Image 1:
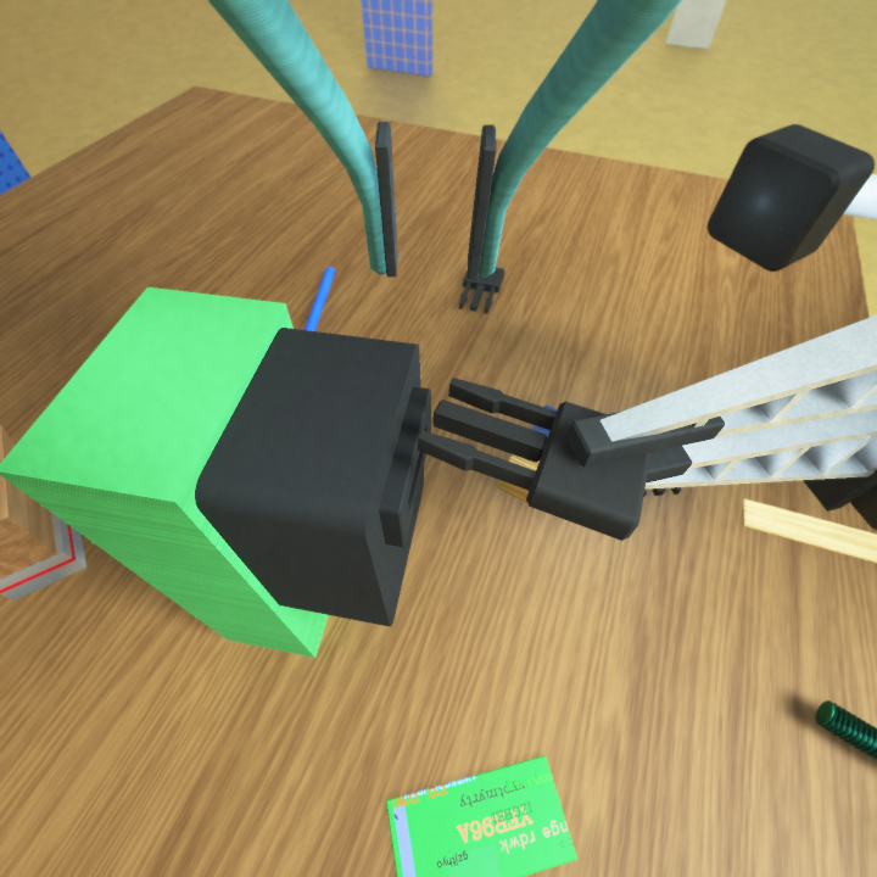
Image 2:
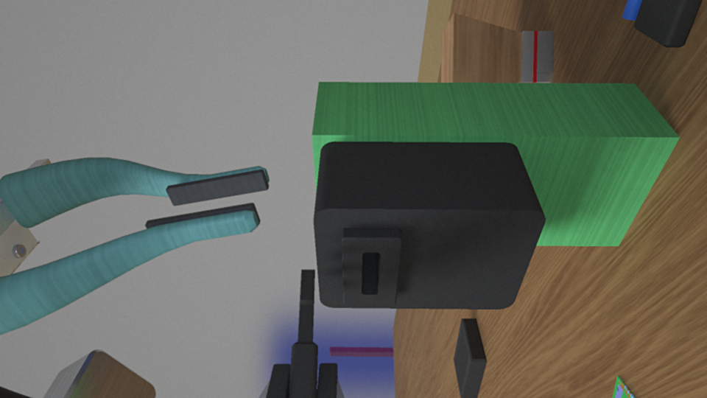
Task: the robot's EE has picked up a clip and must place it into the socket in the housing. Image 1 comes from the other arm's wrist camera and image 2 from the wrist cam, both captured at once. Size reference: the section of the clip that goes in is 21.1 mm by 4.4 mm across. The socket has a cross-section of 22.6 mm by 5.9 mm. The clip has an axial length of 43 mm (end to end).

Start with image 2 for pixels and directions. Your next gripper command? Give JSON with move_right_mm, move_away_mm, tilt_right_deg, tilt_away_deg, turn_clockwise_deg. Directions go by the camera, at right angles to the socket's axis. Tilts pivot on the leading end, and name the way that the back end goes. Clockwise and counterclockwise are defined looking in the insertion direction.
{"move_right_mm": 20.6, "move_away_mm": 0.2, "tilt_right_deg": -2, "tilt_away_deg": -12, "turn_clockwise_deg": -4}
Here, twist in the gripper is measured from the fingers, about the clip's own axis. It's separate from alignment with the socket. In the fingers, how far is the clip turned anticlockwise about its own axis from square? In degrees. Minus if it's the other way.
-4
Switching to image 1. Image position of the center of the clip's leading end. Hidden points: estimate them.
[436, 412]
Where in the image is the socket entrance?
[418, 466]
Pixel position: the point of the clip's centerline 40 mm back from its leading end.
[626, 478]
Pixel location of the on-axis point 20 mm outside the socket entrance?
[499, 478]
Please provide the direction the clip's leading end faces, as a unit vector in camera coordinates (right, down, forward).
[-0.92, -0.33, 0.21]
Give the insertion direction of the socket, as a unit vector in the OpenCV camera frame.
[-0.98, -0.14, 0.11]
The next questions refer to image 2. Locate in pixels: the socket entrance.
[370, 274]
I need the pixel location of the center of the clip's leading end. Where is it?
[308, 282]
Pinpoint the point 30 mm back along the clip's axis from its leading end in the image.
[304, 377]
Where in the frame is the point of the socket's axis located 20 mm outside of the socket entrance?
[371, 327]
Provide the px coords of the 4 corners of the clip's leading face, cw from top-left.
[301, 269], [315, 269], [314, 294], [301, 294]
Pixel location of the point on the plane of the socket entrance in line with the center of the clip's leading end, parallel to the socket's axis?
[309, 272]
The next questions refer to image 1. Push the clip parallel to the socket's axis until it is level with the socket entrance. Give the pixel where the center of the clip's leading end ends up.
[416, 409]
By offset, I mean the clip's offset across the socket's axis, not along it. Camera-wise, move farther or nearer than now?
Farther
